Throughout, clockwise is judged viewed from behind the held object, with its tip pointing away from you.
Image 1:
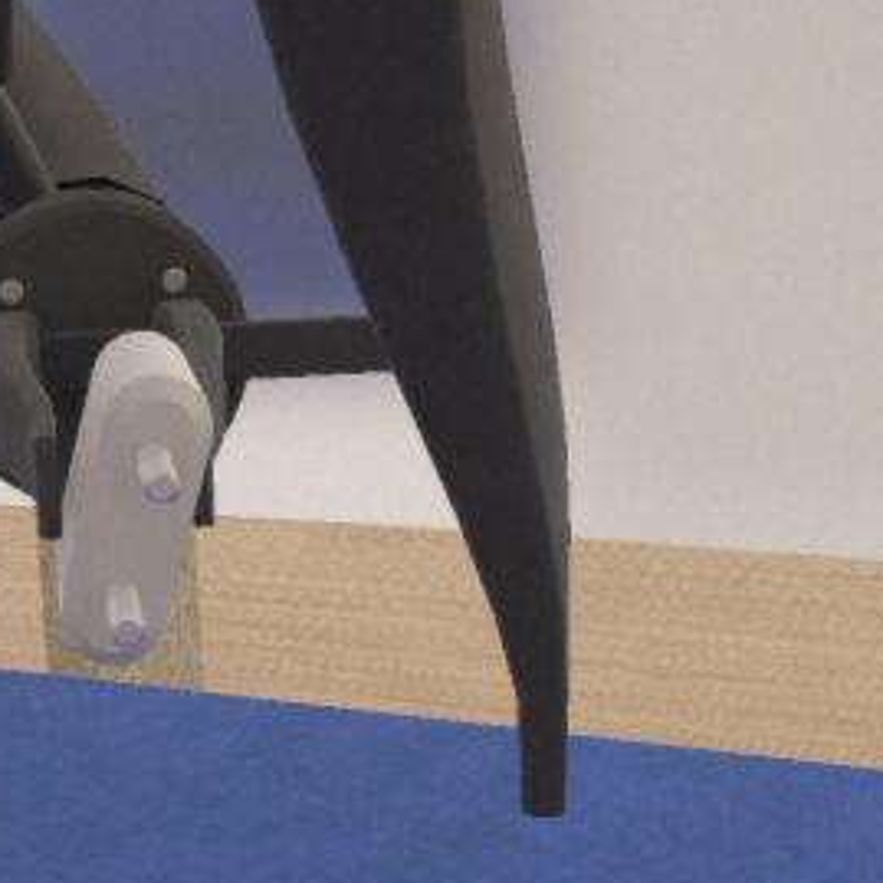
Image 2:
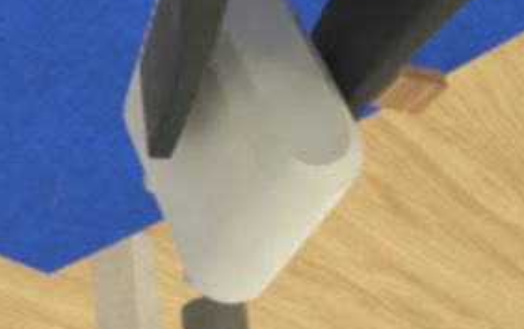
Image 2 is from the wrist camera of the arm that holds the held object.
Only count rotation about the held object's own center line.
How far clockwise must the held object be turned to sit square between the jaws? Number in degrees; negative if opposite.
16
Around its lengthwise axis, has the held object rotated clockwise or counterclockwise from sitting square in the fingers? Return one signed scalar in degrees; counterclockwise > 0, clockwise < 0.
16
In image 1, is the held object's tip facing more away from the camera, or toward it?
toward
